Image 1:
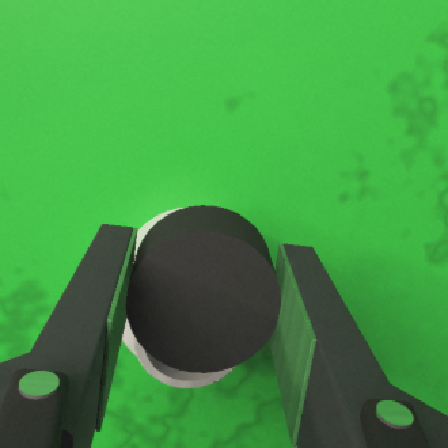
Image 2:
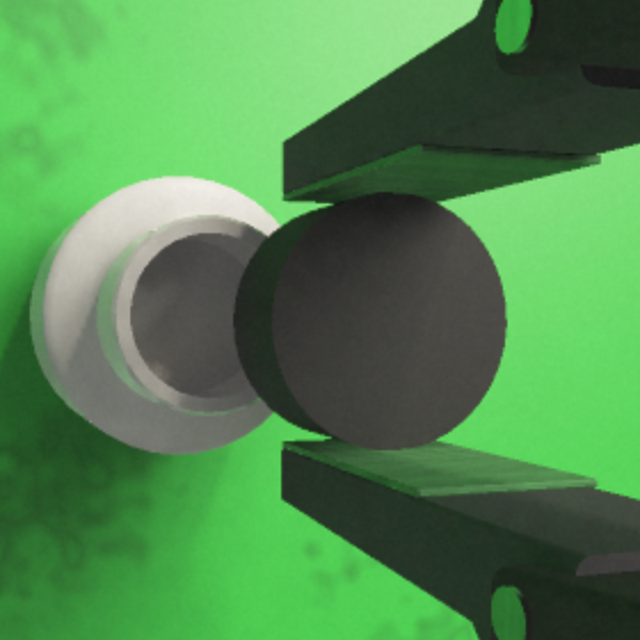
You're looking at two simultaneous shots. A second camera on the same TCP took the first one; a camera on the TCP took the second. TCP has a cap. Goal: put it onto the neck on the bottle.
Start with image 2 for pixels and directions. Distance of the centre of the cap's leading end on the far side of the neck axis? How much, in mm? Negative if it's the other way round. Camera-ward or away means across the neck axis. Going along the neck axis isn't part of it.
+18.7
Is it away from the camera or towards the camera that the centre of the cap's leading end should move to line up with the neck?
Towards
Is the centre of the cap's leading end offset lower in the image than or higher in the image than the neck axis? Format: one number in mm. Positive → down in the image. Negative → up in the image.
+1.0
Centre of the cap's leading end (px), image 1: [203, 269]
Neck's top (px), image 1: [189, 340]
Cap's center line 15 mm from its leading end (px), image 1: [203, 302]
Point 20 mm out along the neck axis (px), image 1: [188, 396]
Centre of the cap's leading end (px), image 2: [342, 321]
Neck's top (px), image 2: [212, 315]
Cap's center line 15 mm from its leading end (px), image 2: [390, 321]
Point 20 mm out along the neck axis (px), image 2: [260, 314]
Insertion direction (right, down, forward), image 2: [-0.29, -0.02, 0.96]
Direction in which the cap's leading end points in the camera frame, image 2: [-0.29, -0.02, 0.96]
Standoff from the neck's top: 0.2 mm
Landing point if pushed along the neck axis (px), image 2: [341, 321]
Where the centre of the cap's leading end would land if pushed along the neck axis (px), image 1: [203, 269]
